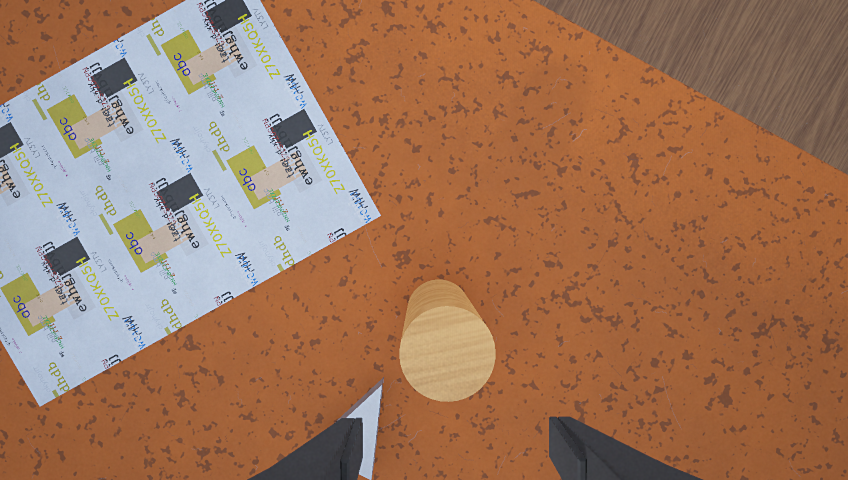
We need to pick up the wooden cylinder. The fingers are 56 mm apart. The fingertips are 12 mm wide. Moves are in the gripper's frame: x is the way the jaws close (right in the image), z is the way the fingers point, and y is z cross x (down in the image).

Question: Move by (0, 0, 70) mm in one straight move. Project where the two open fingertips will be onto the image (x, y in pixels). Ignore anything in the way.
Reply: (383, 363) and (503, 363)

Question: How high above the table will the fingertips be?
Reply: 125 mm

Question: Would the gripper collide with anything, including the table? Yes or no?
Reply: No
